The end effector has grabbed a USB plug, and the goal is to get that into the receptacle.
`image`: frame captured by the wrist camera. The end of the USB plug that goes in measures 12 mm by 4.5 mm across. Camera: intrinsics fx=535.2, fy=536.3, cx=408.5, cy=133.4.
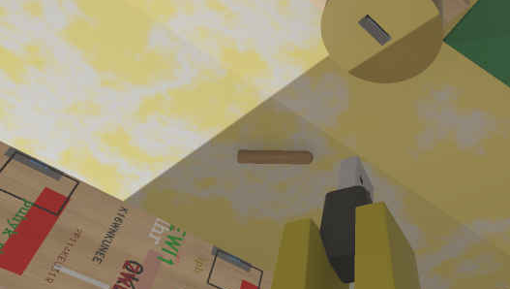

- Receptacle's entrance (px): (375, 30)
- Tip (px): (358, 173)
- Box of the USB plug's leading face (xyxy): [340, 154, 374, 191]
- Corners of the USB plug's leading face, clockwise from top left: (340, 158), (357, 154), (374, 188), (358, 191)
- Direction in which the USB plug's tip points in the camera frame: [-0.01, -0.62, 0.78]
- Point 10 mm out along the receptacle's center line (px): (372, 46)
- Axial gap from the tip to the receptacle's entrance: 67.9 mm
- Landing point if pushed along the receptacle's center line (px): (378, 32)

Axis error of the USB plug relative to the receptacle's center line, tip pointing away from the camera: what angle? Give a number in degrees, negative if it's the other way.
4

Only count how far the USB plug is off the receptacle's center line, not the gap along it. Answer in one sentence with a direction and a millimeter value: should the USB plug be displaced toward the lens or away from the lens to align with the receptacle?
It should be displaced 0.8 mm toward the lens.

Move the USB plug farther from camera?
No

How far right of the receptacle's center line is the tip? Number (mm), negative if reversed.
1.3

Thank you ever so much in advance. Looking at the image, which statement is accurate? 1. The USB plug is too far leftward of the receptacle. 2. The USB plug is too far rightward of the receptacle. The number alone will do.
2

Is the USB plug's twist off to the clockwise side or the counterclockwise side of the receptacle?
clockwise

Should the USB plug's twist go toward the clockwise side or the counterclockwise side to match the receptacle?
counterclockwise

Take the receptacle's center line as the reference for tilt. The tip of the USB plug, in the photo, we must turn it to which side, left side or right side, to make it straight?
right

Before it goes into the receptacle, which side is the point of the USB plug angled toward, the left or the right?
It's angled toward the left.

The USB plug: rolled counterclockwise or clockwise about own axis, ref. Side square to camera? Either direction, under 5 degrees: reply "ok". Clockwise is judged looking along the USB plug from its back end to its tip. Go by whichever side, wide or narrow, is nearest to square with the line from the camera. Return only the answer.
Counterclockwise
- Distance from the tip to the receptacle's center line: 1.5 mm
